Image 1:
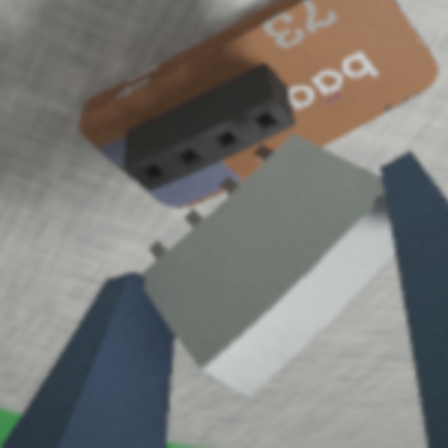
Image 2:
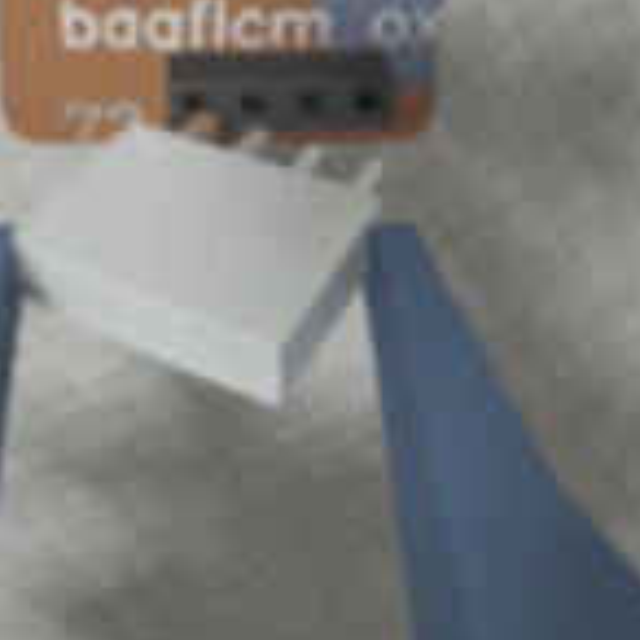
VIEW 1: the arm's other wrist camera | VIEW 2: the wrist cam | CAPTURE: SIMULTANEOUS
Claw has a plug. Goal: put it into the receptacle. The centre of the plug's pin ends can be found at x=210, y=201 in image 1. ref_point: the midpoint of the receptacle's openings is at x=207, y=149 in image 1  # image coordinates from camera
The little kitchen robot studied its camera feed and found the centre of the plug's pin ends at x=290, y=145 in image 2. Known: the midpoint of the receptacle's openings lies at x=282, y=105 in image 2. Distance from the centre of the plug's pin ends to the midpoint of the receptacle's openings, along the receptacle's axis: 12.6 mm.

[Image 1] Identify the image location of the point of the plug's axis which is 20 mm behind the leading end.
x=264, y=249

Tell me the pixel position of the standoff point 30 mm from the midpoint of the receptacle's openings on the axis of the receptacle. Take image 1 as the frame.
x=215, y=285

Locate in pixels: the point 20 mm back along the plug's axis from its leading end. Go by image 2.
x=210, y=237

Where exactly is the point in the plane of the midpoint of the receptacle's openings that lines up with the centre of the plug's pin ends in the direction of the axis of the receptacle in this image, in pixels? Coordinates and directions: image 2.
x=282, y=105

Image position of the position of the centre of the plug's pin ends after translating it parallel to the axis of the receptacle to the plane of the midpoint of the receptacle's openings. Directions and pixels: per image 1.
x=207, y=149

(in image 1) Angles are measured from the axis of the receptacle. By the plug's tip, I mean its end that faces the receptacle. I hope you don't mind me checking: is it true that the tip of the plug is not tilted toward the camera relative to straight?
Yes

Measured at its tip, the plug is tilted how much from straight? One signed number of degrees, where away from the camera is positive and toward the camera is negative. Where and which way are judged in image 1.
+26°

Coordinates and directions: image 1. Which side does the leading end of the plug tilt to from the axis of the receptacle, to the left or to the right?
left

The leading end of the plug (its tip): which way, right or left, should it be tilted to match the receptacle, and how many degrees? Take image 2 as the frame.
Left, 33°

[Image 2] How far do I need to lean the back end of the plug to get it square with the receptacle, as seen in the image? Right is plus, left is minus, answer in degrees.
33°
